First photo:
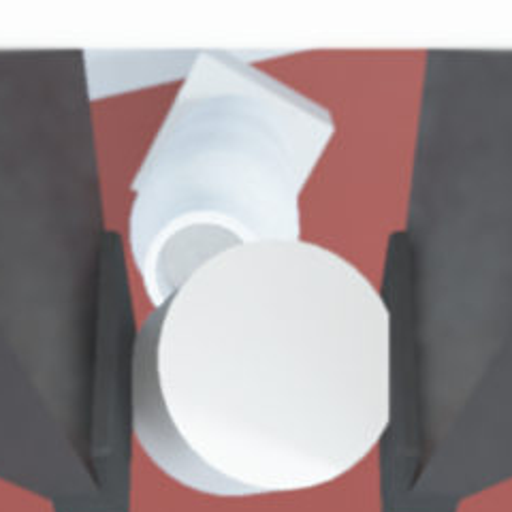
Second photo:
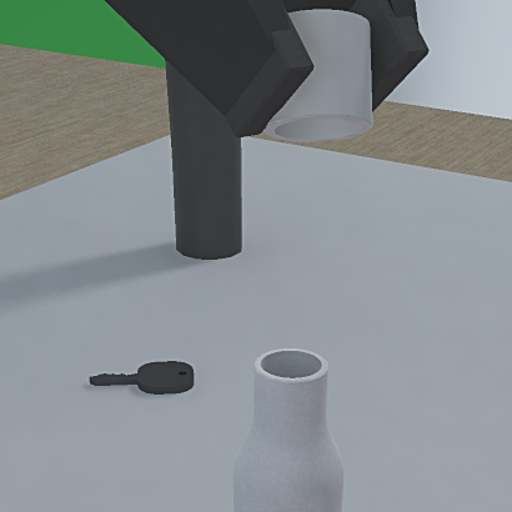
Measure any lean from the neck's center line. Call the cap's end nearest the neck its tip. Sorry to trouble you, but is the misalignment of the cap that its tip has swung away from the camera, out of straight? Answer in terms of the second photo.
No
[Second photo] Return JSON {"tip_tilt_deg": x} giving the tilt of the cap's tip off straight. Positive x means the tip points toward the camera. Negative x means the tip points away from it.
{"tip_tilt_deg": 27.7}
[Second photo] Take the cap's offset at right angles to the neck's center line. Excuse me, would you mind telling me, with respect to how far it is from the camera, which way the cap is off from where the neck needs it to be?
Too far from the camera
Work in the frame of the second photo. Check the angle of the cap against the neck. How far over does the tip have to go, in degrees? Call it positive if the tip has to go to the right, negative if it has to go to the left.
-3.6°
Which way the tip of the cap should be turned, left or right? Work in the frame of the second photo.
It should be turned to the left.
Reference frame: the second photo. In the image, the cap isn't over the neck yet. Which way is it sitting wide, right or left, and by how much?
Right, 3.9 mm
